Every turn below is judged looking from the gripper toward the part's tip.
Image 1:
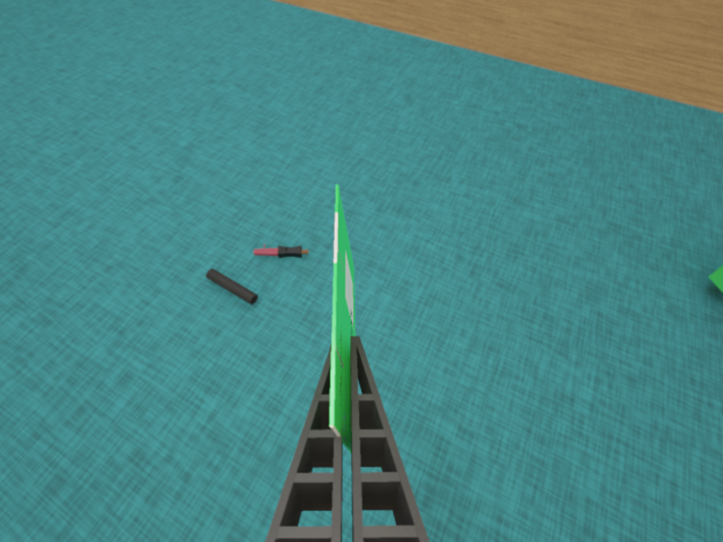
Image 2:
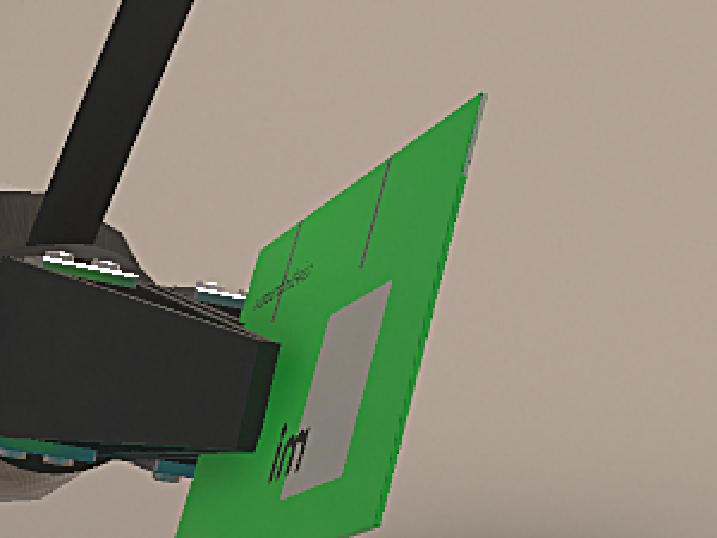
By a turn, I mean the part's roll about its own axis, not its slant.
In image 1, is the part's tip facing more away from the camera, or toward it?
Away
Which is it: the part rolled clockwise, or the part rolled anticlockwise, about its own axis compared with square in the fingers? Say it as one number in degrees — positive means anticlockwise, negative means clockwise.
7
